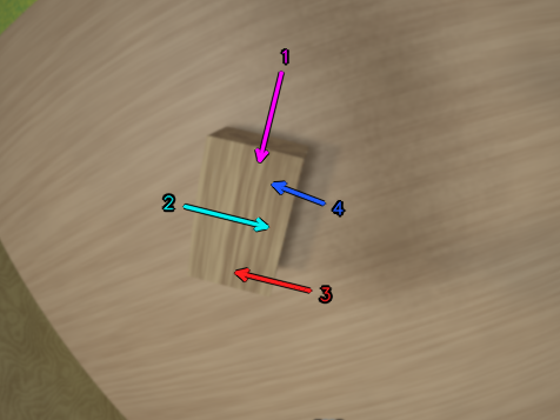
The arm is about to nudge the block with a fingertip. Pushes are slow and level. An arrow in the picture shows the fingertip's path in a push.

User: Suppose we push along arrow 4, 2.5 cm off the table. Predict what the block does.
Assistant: It slides, and turns counterclockwise by about 20° (seen from above).
